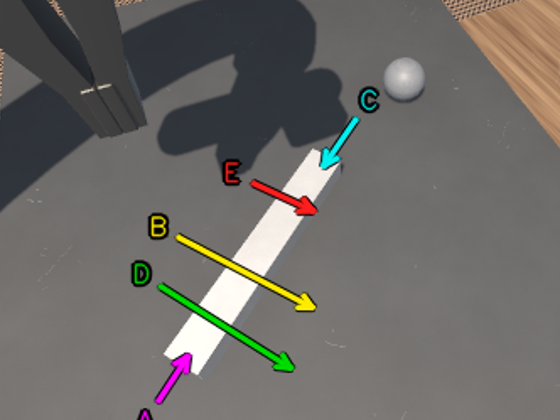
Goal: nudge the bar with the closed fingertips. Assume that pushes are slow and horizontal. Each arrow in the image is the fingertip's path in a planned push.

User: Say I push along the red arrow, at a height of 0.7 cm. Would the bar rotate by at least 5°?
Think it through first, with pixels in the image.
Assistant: The push goes from (253, 183) to (313, 210).
In the image, it goes mostly right.
The center of mass is at (265, 250).
The push's line passes above the center of mass.
Pushing right, above the center of mass, turns it clockwise.
Answer: Yes.
